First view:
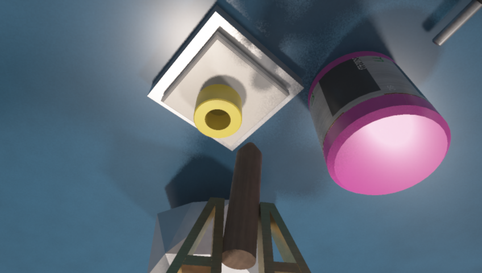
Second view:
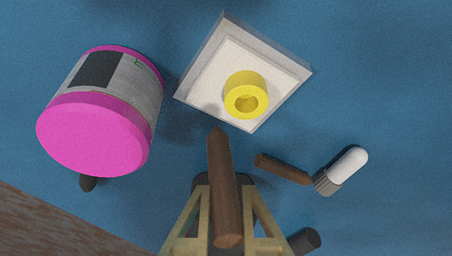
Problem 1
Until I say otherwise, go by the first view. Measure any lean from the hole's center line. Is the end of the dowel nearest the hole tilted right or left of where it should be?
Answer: right
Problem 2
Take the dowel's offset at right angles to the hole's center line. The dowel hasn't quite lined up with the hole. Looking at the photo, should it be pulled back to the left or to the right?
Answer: It should be pulled back to the left.
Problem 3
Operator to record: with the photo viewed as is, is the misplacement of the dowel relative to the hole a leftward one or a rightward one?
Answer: Rightward
